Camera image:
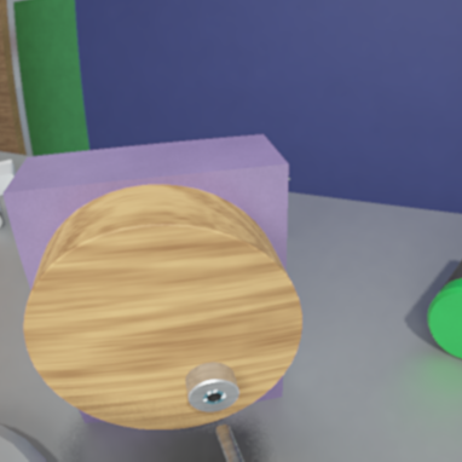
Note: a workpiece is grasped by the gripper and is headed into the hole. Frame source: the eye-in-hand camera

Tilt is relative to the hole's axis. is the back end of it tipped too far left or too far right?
right

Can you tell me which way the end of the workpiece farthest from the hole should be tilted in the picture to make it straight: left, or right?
Left

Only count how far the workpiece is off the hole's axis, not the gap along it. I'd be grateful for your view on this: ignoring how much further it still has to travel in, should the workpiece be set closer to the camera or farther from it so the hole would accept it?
farther

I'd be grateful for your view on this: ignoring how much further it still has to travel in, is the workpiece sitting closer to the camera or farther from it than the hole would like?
closer

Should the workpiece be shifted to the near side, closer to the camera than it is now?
No
